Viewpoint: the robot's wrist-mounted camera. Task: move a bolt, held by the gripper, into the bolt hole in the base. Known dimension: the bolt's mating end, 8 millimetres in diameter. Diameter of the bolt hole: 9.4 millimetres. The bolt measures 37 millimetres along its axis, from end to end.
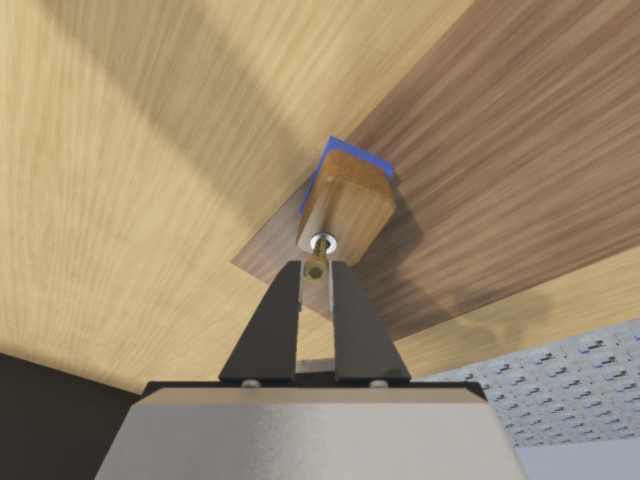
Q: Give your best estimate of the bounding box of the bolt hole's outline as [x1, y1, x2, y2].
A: [316, 238, 331, 249]
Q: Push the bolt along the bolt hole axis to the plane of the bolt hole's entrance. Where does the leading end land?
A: [321, 241]
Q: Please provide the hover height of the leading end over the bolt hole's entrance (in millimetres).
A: 2.4 mm
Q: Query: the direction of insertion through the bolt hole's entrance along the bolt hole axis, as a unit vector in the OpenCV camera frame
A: [0.08, -0.63, 0.77]
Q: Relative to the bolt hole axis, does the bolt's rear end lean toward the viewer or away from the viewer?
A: Toward
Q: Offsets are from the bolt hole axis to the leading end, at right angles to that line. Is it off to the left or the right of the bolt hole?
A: left
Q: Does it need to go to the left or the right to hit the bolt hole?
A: right
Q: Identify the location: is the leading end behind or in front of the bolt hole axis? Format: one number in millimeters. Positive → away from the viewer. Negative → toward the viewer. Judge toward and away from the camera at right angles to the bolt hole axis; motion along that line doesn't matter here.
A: -2.6
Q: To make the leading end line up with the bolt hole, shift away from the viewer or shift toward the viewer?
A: Away
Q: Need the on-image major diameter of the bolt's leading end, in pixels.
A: 12 px
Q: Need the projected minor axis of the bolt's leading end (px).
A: 11 px
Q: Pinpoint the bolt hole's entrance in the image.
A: [323, 244]
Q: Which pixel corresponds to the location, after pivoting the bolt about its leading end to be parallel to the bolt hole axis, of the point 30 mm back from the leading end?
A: [316, 280]
